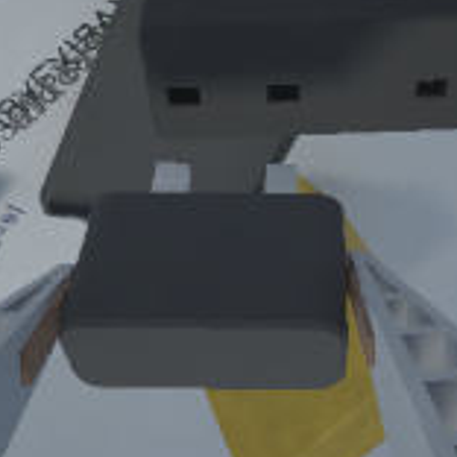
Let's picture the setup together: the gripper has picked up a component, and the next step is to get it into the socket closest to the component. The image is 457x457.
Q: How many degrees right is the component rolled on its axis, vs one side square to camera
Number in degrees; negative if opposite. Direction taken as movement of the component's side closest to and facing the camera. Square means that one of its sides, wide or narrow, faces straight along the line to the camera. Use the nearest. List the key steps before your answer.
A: Across its tip, its midline runs from (159, 168) to (298, 169)
Square to the camera, that would run from (158, 160) to (297, 177)
So it's rolled about 9° left
=> -9

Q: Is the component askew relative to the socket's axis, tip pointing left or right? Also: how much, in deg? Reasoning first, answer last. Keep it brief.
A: Tip at (228, 169)
30 mm back along its center line: (213, 290)
If it were straight, that would be at (226, 290)
The difference has a component of 12.3 px left
At about 5.77 px/mm, that's 12.3 / 5.77 = 2.1 mm
Its rear end leans asin(2.1 / 30) = 4° that way, so its tip points right
=> right, 4°

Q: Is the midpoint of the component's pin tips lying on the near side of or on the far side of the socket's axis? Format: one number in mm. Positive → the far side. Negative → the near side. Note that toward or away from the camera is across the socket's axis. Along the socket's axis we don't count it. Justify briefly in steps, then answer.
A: Tip at (228, 169), socket at (233, 95)
Gap along the axis ≈ 20.8 mm
Pushed straight in, it lands at (229, 103)
Its miss has a component of 8.1 px to the far side
Scale that way ≈ 3.48 px/mm
Offset = 8.1 / 3.48 = 2.3 mm
=> 2.3

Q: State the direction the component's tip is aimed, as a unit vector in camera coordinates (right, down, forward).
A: [0.00, -0.71, 0.71]
